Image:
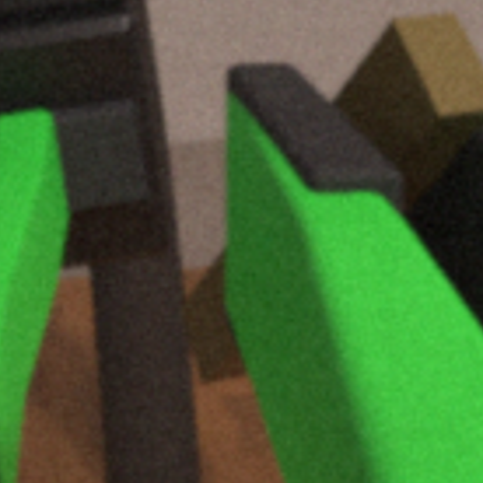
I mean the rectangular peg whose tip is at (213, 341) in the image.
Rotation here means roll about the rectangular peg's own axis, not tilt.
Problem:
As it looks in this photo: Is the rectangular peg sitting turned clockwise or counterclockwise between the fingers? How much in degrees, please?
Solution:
10 degrees counterclockwise
